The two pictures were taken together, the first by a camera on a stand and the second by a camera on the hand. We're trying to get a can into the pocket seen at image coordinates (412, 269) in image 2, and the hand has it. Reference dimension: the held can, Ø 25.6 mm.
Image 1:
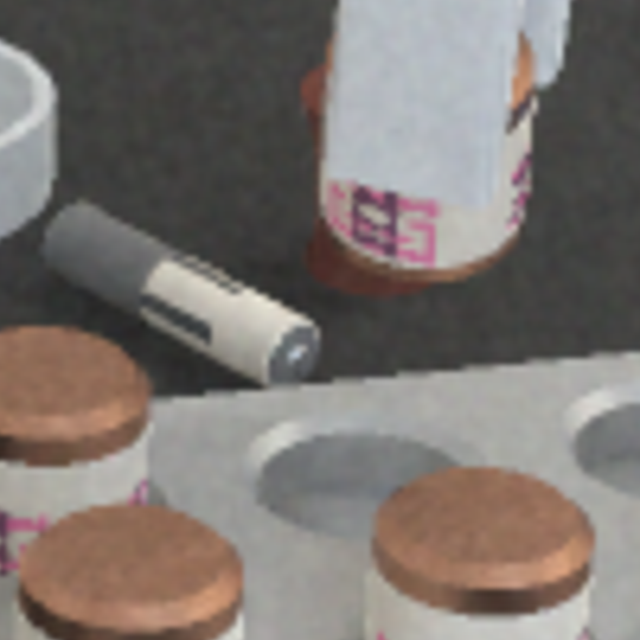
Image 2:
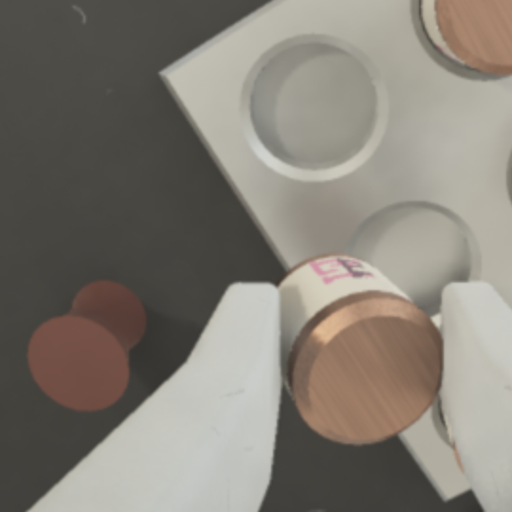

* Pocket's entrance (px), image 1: (368, 474)
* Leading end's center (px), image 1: (421, 223)
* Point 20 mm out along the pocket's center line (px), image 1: (378, 335)
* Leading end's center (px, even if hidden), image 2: (326, 315)
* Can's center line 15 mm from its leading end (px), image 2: (349, 345)
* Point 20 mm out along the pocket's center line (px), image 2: (423, 303)
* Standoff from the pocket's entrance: 26 mm
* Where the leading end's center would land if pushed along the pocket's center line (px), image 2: (325, 268)
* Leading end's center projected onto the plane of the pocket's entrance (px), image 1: (407, 402)
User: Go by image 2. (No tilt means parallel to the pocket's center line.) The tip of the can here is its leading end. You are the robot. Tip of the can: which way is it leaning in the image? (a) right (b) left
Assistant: b
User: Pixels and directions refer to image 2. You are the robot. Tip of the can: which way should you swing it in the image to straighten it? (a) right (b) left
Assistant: a
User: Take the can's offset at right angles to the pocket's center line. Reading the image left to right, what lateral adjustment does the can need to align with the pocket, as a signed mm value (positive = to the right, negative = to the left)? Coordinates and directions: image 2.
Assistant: +19 mm
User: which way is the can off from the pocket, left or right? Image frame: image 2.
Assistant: left
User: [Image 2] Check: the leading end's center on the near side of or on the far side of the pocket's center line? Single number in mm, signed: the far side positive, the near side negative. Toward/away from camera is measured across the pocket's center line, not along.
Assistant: -4
